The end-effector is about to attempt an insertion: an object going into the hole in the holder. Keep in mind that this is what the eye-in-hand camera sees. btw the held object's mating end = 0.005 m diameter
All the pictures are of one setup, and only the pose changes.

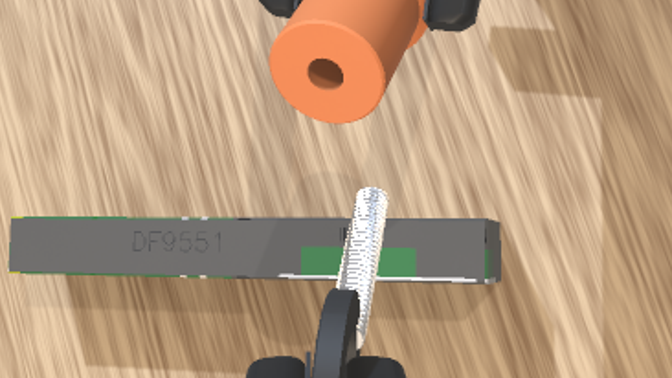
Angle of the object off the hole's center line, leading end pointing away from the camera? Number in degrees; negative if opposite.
6
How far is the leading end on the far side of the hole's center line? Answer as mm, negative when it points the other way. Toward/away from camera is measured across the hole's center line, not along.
11
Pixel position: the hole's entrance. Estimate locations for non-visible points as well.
(325, 74)
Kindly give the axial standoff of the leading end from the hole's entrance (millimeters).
8

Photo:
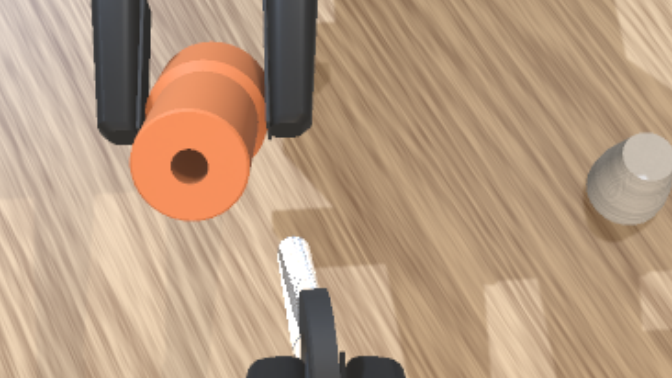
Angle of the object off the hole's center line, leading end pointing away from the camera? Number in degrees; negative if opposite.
1
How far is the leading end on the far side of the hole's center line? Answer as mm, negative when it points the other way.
10
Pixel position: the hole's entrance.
(189, 166)
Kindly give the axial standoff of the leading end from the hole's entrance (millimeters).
1

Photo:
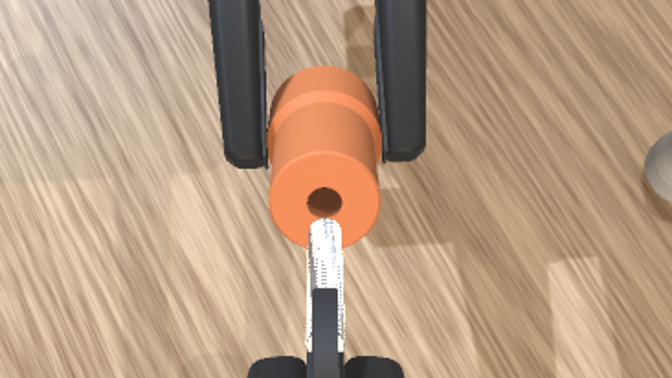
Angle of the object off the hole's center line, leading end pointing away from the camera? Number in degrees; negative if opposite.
0
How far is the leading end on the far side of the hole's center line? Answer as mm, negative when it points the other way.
0
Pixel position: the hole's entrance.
(324, 203)
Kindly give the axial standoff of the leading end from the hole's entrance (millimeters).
9
